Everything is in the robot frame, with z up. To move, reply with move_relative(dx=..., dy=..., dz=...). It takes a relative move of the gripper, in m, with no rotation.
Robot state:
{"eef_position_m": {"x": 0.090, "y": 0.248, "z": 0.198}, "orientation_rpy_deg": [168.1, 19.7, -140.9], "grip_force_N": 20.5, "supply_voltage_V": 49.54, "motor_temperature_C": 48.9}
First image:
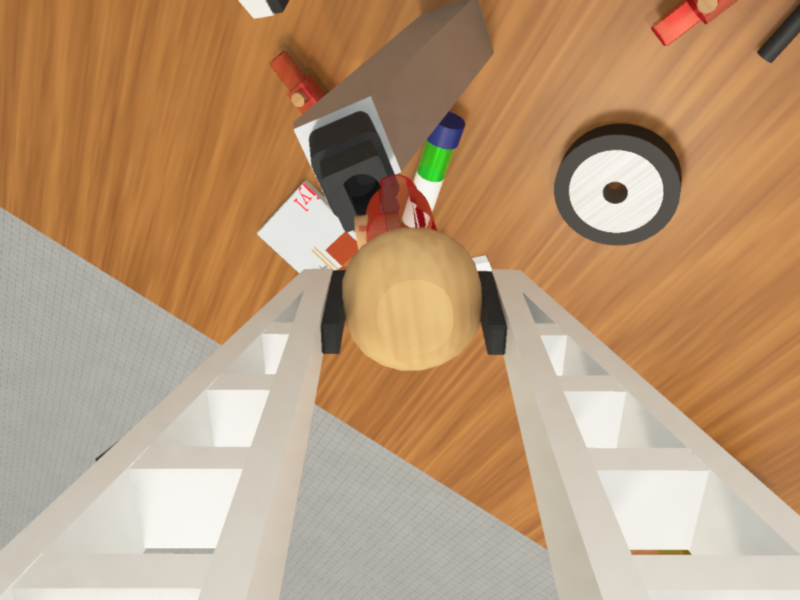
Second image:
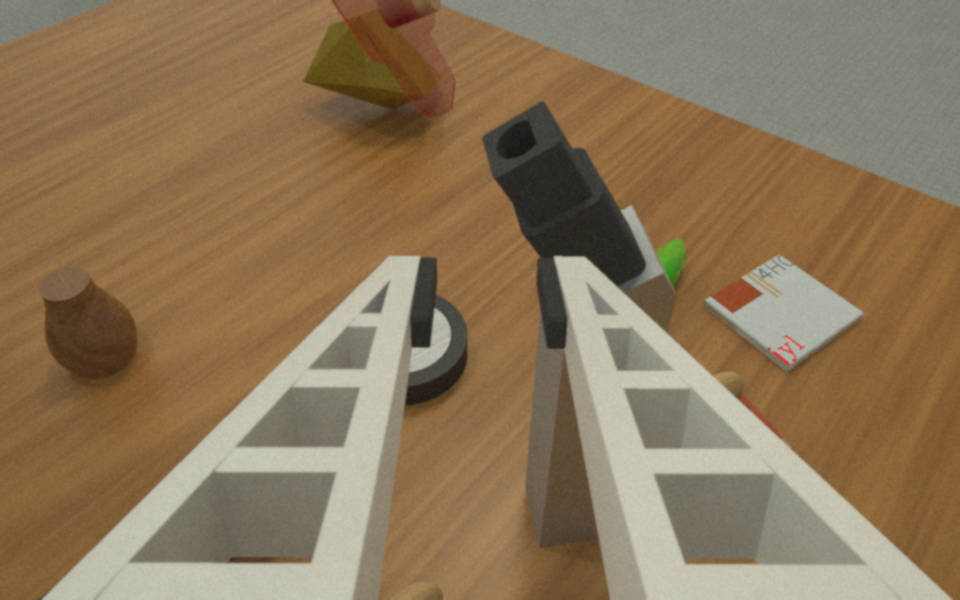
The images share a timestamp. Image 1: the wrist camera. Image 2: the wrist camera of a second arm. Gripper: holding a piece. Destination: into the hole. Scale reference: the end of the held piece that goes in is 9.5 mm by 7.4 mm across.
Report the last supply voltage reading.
49.54 V

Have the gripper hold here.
move_relative(dx=0.000, dy=0.000, dz=0.000)
